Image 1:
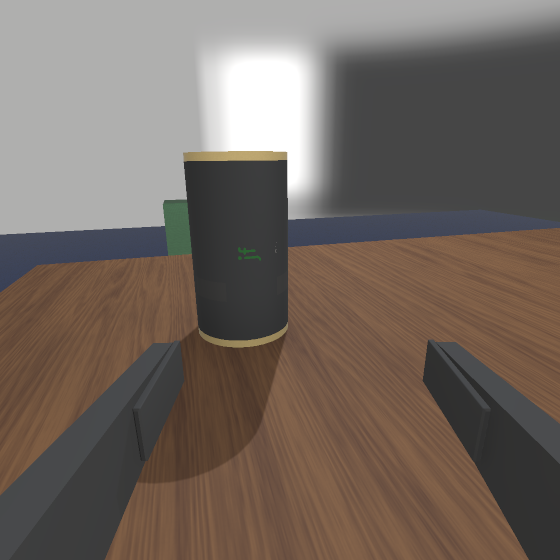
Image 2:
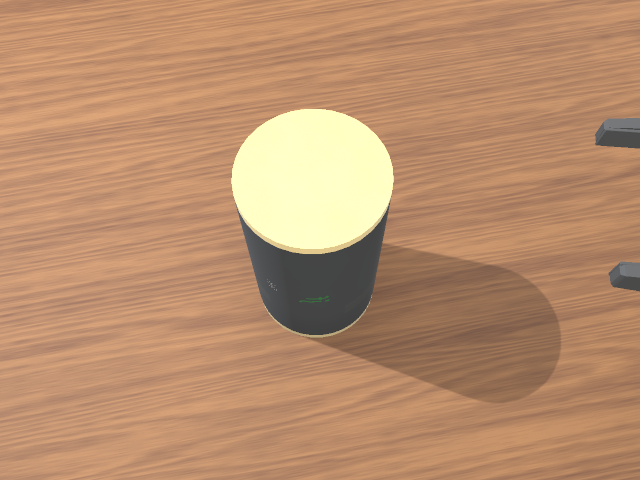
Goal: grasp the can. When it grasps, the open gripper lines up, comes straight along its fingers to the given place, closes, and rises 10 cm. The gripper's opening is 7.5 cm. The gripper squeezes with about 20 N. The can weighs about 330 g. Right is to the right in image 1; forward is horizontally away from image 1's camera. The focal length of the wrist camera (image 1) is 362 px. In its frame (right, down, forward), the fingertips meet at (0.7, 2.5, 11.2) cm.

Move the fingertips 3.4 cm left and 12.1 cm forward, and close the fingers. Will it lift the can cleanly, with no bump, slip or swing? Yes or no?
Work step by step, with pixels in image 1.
Open fingertips: (178, 260) and (297, 259)
Their height above the table: 5.8 cm
Way in: clear.
The fingers overlap it by 0.7 cm from their tips.
They only catch its edge, so the first finger pushes it aside.
Answer: No
